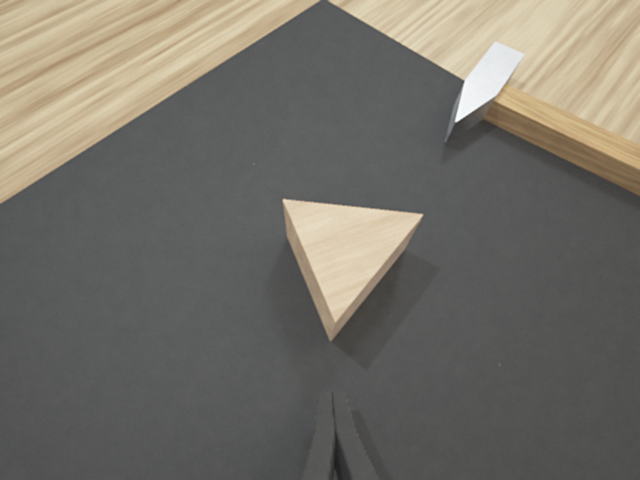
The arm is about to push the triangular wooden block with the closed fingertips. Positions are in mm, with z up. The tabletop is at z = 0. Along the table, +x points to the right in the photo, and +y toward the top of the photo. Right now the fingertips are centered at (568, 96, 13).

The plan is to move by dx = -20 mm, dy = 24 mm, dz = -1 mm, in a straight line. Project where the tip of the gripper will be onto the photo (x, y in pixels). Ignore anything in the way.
(288, 356)

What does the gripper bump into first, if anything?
Nothing

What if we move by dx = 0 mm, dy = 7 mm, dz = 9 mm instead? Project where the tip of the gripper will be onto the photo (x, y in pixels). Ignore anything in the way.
(332, 392)
